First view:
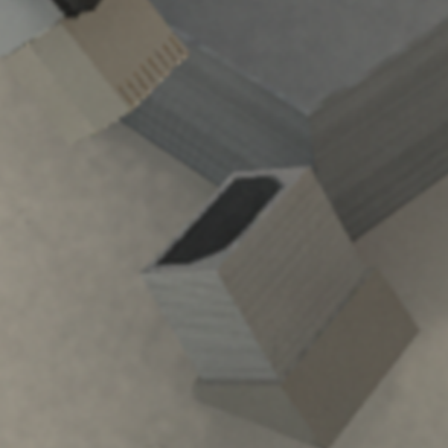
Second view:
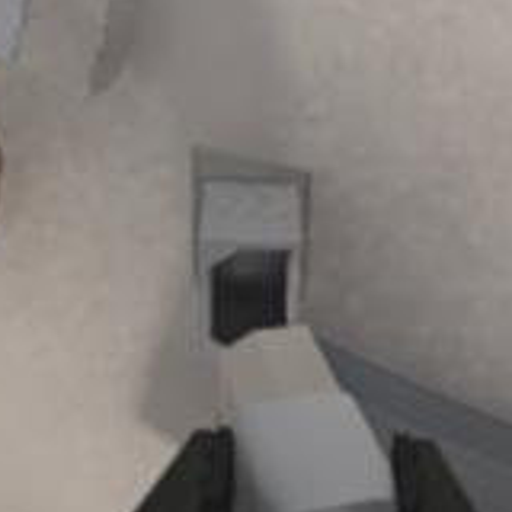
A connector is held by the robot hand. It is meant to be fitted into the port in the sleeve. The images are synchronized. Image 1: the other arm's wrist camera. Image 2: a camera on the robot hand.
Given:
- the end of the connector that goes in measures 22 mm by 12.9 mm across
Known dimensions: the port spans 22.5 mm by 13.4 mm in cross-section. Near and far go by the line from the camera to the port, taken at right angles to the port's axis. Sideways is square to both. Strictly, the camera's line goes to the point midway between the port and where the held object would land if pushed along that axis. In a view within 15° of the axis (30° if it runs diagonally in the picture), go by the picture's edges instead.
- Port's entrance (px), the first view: (225, 219)
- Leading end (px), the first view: (136, 93)
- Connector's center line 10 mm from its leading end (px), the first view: (96, 42)
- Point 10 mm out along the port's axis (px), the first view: (196, 168)
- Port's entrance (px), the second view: (248, 304)
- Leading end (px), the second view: (261, 387)
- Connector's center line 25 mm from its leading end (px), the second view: (307, 497)
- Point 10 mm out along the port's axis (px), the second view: (248, 336)
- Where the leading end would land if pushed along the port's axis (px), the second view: (260, 298)
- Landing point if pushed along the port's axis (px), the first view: (211, 224)

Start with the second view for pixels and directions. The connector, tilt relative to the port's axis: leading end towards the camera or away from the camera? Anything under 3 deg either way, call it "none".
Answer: none

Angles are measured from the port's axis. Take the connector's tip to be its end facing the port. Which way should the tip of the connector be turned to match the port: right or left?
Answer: Right

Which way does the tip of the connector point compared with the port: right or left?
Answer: Left

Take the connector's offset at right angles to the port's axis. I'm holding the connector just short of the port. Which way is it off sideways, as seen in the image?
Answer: Right.

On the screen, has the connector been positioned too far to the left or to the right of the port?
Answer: It has been positioned too far to the right.

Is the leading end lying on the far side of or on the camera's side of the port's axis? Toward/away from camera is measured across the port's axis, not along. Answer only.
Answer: Camera's side

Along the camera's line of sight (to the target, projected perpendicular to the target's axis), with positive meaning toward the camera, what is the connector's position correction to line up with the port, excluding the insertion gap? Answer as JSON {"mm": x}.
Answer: {"mm": -1}

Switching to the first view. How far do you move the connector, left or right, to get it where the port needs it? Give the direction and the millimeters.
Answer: 2 mm right

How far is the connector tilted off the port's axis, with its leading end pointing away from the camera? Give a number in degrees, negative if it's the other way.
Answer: -11

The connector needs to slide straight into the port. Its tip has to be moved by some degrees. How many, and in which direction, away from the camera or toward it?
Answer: 11 degrees, away from the camera.
